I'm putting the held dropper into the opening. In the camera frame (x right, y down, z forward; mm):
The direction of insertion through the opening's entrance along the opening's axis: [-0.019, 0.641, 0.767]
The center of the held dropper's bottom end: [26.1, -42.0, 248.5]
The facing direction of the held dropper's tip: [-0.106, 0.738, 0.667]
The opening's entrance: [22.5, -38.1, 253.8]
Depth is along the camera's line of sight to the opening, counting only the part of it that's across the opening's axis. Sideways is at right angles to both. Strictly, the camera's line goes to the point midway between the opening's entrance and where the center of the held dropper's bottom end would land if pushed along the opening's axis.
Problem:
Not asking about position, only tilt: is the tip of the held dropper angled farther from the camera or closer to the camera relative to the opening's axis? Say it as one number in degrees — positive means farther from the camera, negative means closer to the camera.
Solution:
-9
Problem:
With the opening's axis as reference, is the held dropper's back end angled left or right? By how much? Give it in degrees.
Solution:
right, 4 degrees
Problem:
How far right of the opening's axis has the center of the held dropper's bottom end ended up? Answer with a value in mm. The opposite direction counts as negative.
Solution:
3.5
